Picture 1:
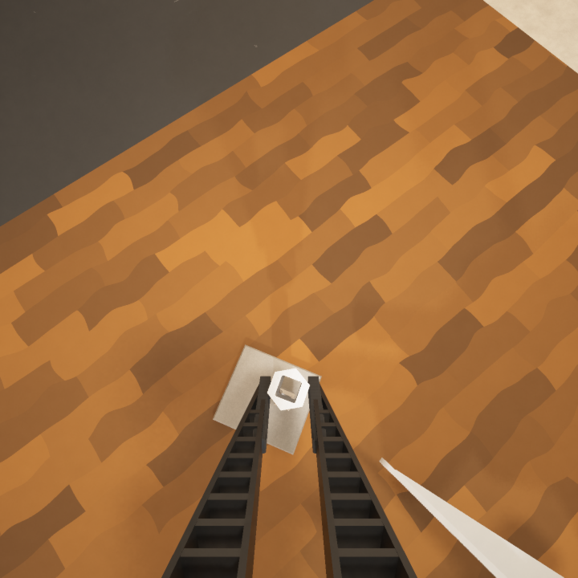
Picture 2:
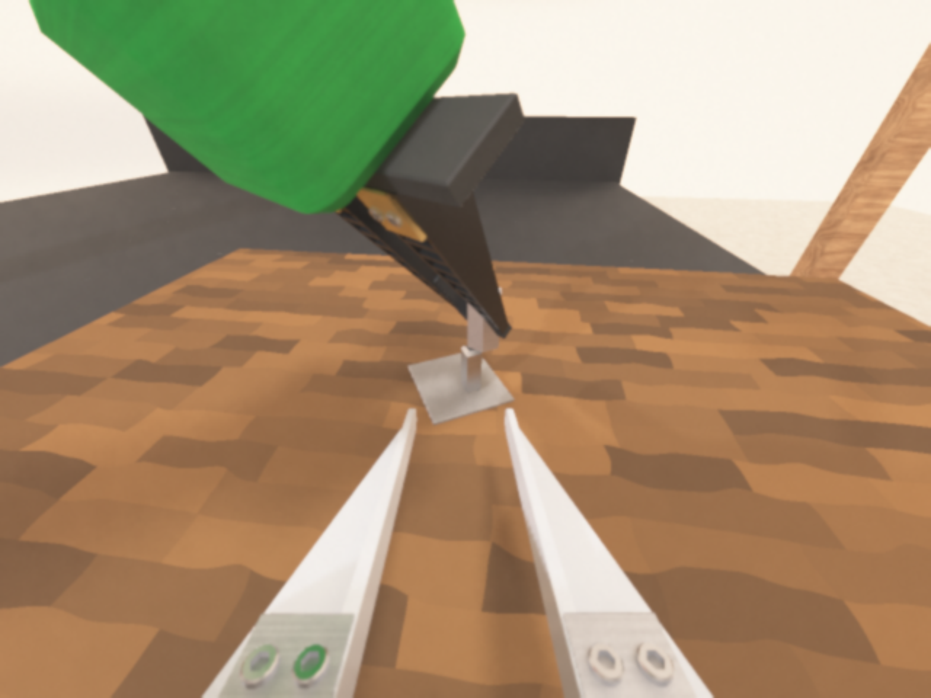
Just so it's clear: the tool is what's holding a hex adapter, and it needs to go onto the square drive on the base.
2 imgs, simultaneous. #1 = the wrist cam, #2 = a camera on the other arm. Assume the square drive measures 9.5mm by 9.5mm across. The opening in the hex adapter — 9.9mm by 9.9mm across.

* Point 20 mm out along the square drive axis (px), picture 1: [284, 402]
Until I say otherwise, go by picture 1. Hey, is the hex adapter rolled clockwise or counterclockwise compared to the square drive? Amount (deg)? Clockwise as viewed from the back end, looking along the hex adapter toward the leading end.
Counterclockwise, 1.6 degrees
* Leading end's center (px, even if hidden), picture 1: [290, 387]
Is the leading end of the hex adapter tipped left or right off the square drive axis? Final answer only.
Right
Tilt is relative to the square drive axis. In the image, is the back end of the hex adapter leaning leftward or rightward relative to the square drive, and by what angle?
Leftward, 2.1°
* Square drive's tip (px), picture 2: [471, 347]
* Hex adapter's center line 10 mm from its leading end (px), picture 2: [483, 327]
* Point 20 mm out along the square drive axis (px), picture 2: [472, 316]
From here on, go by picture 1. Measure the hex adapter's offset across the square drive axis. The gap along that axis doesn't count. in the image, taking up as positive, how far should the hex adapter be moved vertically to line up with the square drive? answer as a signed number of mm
-6.5 mm
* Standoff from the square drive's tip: 1.5 mm
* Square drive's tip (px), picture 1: [284, 399]
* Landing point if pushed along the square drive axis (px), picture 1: [290, 387]
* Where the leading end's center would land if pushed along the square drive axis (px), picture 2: [483, 345]
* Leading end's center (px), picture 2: [483, 343]
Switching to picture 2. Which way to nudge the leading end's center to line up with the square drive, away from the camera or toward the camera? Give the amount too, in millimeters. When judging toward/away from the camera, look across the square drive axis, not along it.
Toward, 2.7 mm
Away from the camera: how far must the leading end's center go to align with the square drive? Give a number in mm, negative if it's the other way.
-2.7
